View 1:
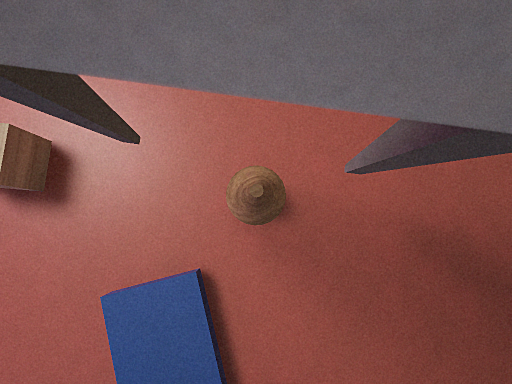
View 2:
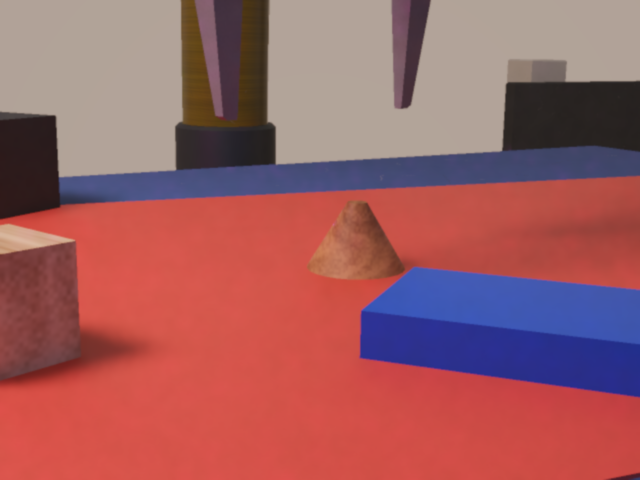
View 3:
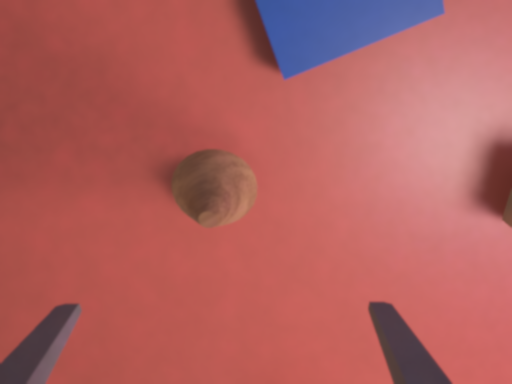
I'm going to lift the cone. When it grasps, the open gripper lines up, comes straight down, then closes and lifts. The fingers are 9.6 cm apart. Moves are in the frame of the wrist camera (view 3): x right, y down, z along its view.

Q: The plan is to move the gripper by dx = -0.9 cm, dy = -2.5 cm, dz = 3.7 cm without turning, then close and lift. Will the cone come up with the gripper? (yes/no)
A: no
